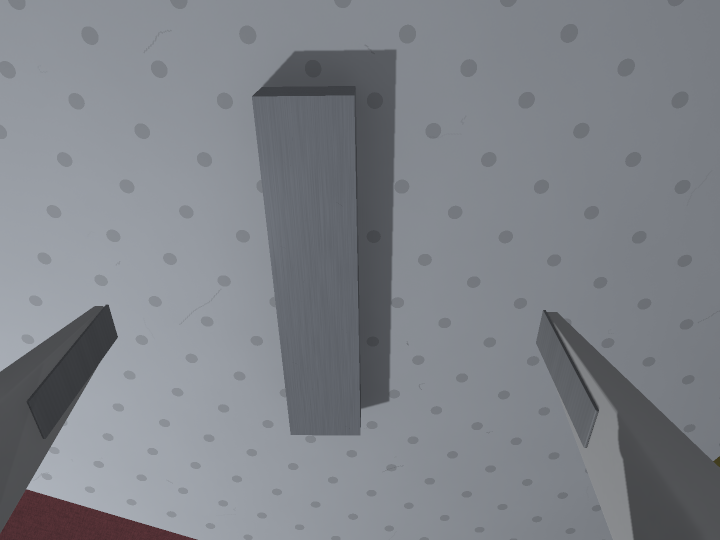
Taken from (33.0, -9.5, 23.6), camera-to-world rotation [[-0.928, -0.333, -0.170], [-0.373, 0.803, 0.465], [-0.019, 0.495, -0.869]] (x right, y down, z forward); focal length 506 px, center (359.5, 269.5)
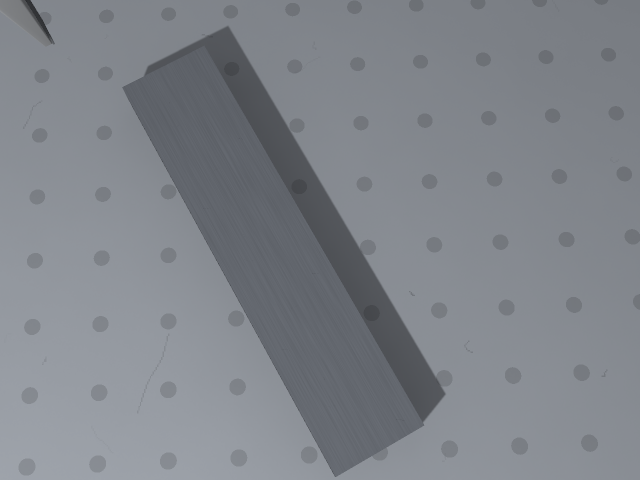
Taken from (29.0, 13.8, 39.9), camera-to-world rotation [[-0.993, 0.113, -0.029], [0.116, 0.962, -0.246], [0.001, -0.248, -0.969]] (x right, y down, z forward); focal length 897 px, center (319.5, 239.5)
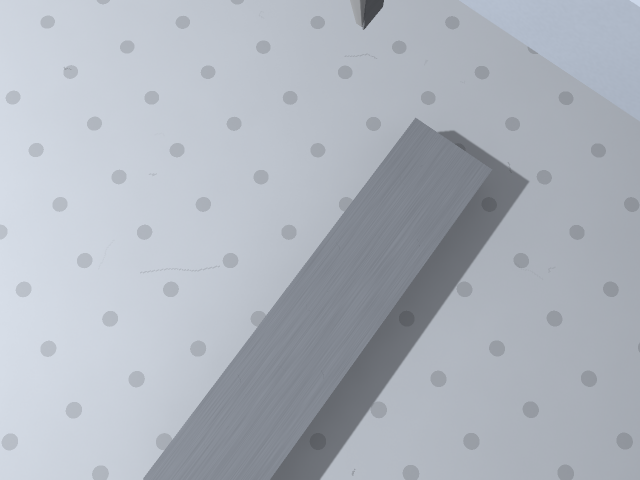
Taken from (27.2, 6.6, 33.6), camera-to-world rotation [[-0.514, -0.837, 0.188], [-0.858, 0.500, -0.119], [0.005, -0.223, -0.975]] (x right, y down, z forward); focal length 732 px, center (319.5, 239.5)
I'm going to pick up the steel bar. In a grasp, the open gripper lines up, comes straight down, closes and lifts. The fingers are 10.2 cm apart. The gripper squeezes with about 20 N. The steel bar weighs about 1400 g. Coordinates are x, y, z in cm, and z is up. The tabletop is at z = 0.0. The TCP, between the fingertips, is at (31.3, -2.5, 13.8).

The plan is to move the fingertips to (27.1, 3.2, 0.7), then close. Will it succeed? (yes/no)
no

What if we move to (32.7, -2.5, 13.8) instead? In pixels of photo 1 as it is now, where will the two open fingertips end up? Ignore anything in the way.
(53, 302) and (487, 307)

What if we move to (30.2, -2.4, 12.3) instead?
(177, 308) and (556, 312)

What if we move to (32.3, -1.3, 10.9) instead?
(115, 285) and (458, 290)

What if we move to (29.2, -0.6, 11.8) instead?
(205, 354) and (548, 358)
